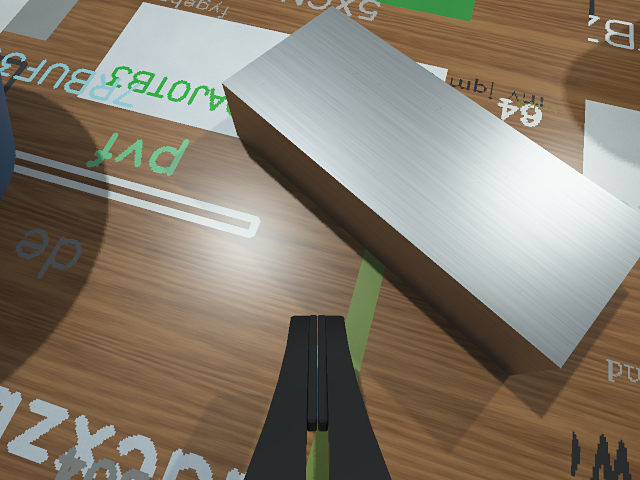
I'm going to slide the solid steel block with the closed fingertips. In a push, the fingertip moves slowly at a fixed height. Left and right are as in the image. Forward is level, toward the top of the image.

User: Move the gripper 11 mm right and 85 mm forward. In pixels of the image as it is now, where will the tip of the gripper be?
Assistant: (345, 107)

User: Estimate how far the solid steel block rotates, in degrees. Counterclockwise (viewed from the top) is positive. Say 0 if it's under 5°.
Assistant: -22

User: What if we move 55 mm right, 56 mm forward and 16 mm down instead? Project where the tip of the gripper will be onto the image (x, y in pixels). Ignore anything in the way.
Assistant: (450, 190)

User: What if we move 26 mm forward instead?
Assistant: (317, 243)

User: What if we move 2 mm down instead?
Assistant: (317, 320)

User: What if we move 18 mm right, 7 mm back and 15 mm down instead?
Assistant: (368, 348)

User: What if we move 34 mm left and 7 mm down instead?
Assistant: (215, 323)
